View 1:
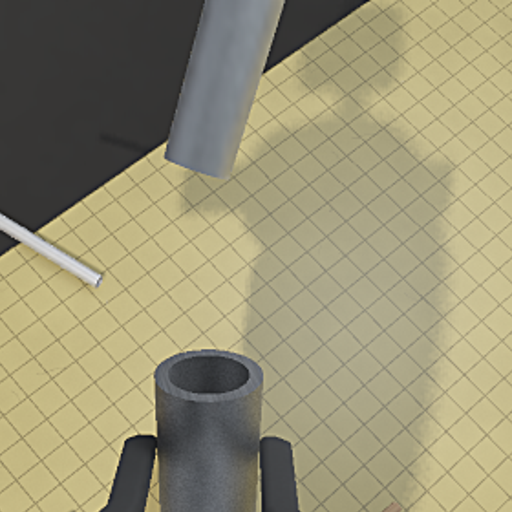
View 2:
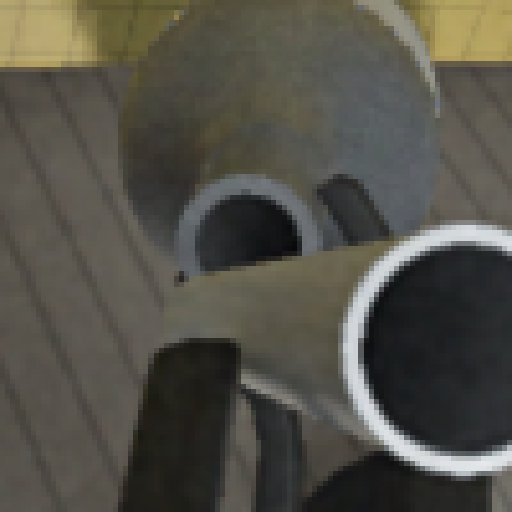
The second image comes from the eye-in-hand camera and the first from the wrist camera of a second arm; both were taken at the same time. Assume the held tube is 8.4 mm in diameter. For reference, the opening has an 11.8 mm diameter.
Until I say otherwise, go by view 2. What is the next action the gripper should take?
Tilt the held tube's rear end 10° left and 16° down in the image, pivoting on its tip. Shift the held tube 1.8 mm right. Then guide it straight in.
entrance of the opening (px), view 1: x=208, y=373
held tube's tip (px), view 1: x=196, y=168
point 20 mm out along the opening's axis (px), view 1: x=209, y=235
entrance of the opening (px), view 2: x=248, y=245
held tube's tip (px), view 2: x=206, y=319
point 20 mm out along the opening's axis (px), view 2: x=232, y=294
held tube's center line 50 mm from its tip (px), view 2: x=259, y=325
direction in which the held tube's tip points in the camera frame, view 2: [-0.15, -0.06, 0.99]
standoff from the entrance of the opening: 27.9 mm
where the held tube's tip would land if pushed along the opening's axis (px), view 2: x=231, y=248
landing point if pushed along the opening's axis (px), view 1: x=197, y=371
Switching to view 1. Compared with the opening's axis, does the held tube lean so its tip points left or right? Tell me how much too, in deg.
left, 17°
